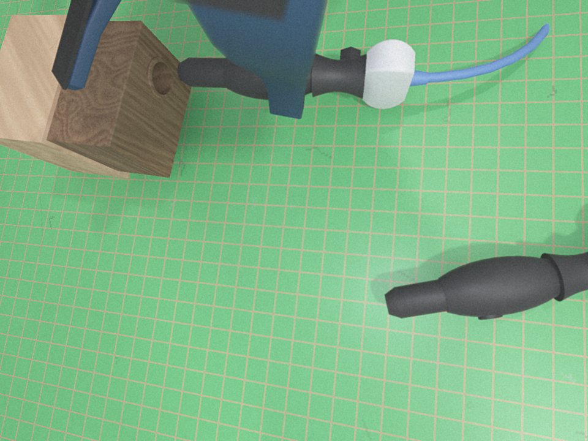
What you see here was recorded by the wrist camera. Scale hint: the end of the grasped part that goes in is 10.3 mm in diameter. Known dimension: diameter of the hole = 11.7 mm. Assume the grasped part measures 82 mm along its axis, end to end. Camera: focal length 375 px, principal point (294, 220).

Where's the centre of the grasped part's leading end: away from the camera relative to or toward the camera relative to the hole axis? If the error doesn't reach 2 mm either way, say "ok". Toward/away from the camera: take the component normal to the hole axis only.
ok
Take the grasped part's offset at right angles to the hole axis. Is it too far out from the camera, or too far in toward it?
Too far out from the camera, 1.4 mm.
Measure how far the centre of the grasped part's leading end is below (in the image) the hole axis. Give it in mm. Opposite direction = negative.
-2.5
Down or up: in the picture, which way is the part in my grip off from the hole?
up
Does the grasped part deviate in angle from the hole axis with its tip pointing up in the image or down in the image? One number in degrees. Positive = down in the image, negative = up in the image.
1
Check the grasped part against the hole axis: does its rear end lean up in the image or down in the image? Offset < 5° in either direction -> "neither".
neither
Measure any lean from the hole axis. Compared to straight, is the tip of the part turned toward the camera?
Yes
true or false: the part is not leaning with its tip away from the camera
true
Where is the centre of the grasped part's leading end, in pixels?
(181, 72)
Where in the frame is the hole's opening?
(162, 78)
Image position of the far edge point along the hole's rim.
(171, 78)
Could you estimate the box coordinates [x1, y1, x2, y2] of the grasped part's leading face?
[177, 62, 185, 81]
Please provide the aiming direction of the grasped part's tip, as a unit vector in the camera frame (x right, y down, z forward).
[-0.99, -0.08, 0.13]
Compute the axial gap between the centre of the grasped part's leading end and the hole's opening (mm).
7.6 mm
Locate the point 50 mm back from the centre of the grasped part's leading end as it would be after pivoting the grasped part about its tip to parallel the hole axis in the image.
(310, 76)
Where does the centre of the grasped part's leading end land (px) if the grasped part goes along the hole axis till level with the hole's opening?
(163, 71)
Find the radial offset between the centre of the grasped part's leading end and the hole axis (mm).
2.8 mm
